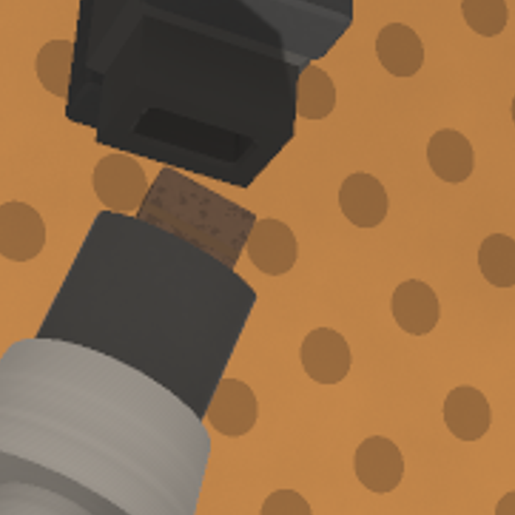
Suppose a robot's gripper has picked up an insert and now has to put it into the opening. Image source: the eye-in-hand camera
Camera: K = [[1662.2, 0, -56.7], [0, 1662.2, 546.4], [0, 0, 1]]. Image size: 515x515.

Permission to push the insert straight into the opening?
Not yet. Tilt the insert's back end 16 degrees right and 6 degrees to the far side, pivoting on its tip. Roll it 4 degrees clockwise, as seen from its back end. Move the insert 2 mm left and 5 mm to the far side. Then push it straight in.

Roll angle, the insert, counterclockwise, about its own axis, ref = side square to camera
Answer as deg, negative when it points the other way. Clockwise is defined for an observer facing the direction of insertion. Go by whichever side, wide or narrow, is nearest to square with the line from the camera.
-6

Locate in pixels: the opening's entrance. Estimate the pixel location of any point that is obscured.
(193, 139)

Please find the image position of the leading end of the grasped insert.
(204, 199)

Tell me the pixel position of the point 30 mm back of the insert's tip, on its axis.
(76, 467)

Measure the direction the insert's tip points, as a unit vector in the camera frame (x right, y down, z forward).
[0.41, -0.81, 0.41]

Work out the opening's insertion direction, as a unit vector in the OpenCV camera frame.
[0.14, -0.92, 0.36]

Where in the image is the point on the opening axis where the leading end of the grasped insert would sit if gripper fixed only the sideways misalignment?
(184, 227)

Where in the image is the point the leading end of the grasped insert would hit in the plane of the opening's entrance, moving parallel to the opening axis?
(212, 108)
